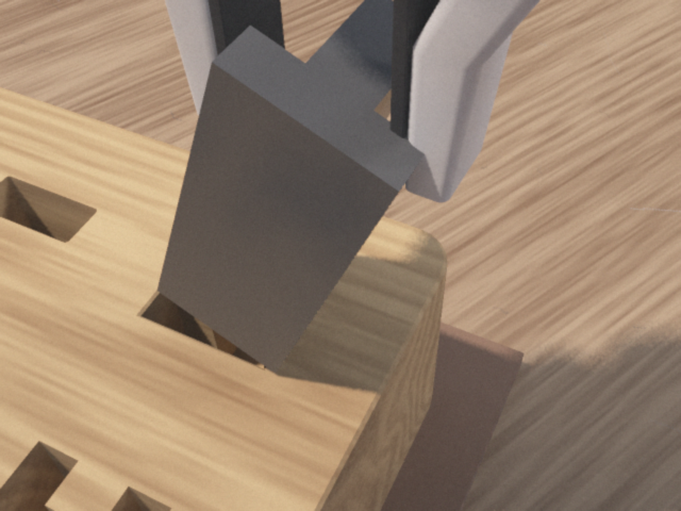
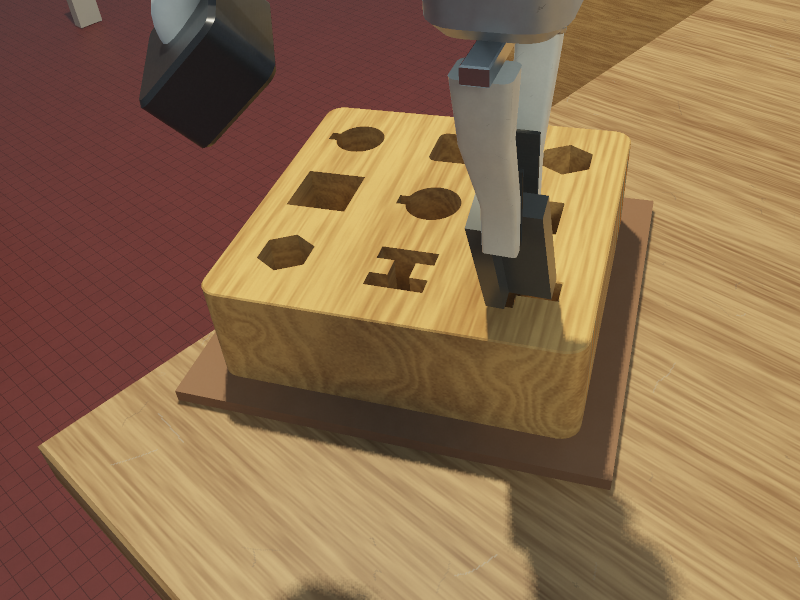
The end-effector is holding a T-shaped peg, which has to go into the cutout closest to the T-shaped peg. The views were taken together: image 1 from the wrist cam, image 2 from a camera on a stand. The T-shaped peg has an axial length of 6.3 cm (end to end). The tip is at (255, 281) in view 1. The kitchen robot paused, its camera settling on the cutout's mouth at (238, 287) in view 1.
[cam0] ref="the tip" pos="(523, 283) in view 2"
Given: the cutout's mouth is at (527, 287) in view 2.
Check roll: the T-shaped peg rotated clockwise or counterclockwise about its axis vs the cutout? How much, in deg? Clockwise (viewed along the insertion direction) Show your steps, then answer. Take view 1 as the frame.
Across its tip, its midline runs from (199, 241) to (312, 320)
Matched to the cutout, that would run from (197, 244) to (313, 318)
So it's rolled about 3° clockwise
Answer: 3° clockwise
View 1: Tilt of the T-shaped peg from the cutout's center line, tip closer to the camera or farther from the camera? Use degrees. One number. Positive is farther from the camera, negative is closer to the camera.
16
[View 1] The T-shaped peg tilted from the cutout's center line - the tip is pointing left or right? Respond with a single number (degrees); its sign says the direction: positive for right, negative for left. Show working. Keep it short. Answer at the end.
Tip at (255, 281)
50 mm back along its center line: (329, 126)
If it were straight, that would be at (217, 65)
The difference has a component of 95.8 px right
At about 7.03 px/mm, that's 95.8 / 7.03 = 13.6 mm
Its rear end leans asin(13.6 / 50) = 16° that way, so its tip points left
Answer: -16
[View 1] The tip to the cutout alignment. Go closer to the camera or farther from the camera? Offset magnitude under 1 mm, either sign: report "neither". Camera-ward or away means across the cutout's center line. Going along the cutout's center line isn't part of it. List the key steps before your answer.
View 1: tip at (255, 281), cutout at (238, 287)
View 2: tip at (523, 283), cutout at (527, 287)
Let g be the gap along the axis, d the offset away from view 1's camera, and s the offset to the right in view 1
s ≈ 3.5 mm
In view 1 it looks 0.5 mm out along the axis: 0.63 g + 0.78 d - 0.01 s = 0.5
In view 2 it looks -2.0 mm across the axis (right is positive): 0.87 d + 0.5 s = -2.0
Solving: g = 6.2 mm, d = -4.3 mm
Answer: farther
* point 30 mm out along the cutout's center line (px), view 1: (216, 180)
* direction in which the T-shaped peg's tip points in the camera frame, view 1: [-0.30, 0.46, 0.84]
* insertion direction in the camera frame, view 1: [0.03, 0.65, 0.76]
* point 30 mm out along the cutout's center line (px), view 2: (530, 232)
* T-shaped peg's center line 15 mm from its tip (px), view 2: (520, 267)
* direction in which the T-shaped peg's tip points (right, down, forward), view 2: [0.21, 0.45, 0.87]
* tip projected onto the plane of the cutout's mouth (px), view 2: (522, 294)
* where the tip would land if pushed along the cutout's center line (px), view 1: (258, 300)
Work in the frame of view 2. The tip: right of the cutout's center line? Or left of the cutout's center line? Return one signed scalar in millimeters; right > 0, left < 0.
-2.1
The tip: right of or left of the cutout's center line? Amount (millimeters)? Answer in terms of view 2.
2.1 mm left
